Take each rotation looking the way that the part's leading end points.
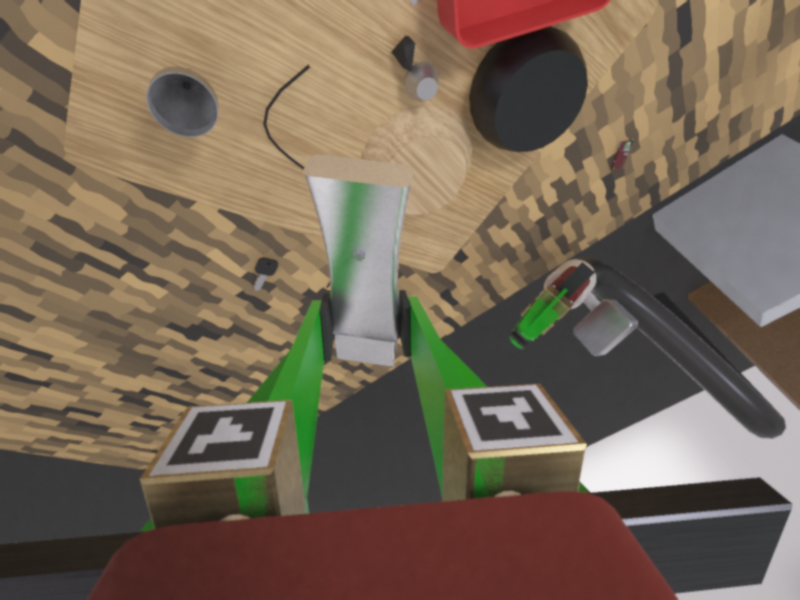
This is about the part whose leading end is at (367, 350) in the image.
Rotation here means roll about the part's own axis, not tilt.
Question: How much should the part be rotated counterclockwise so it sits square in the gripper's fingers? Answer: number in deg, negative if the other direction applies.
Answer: 13
